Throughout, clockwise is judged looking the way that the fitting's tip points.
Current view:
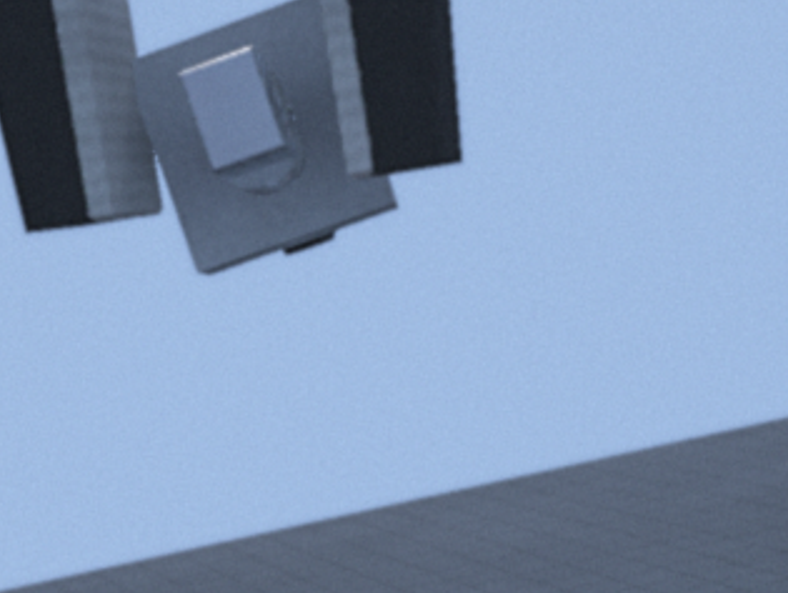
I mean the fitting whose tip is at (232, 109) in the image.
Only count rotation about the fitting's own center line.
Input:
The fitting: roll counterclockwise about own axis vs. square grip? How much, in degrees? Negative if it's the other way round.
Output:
-11
